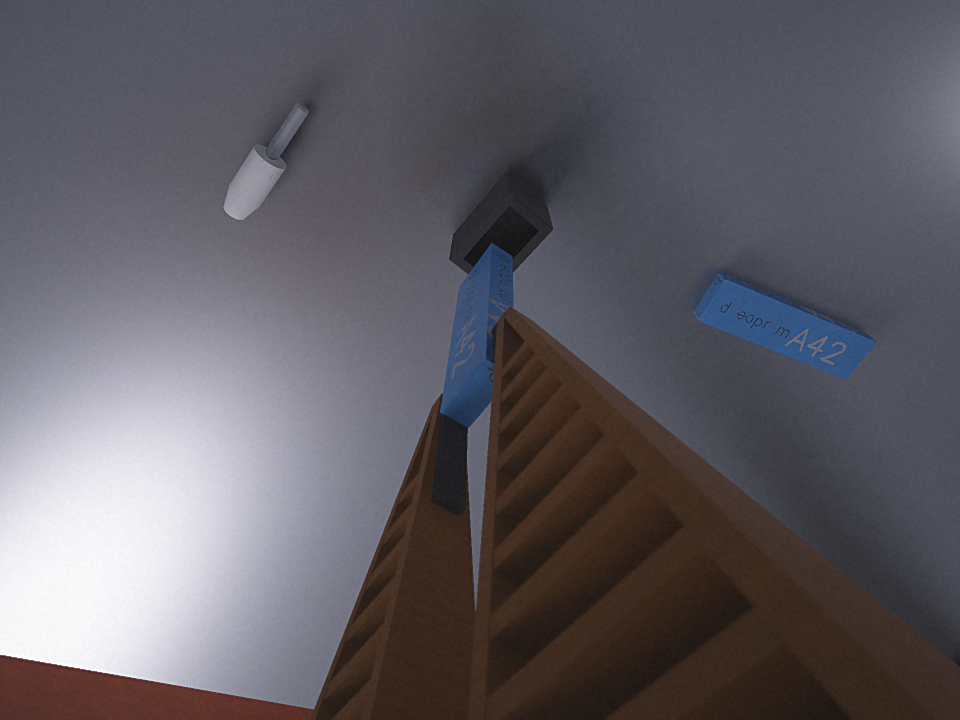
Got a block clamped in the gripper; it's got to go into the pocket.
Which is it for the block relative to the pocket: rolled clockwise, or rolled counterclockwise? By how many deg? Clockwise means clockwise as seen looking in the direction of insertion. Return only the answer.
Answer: 6 degrees counterclockwise
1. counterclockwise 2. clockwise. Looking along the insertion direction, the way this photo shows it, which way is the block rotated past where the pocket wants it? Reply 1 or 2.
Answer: 1
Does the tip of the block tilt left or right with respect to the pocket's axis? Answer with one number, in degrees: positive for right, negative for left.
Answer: 1
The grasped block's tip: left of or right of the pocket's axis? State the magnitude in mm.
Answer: 4.3 mm left
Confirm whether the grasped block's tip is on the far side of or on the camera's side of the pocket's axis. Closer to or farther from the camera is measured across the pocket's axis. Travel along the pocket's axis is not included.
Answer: Far side
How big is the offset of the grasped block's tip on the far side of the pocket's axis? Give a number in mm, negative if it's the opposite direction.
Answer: 4.8
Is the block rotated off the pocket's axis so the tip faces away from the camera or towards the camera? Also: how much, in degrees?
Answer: 1 degree towards
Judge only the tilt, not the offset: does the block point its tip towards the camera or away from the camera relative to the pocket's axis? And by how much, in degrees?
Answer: 1 degree towards
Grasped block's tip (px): (485, 271)
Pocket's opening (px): (500, 245)
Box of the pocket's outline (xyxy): [463, 205, 538, 281]
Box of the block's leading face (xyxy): [459, 242, 512, 299]
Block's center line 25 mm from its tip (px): (482, 312)
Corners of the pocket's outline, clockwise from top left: (509, 205), (538, 230), (492, 281), (463, 258)
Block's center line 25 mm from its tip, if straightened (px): (484, 310)
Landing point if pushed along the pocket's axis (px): (485, 261)
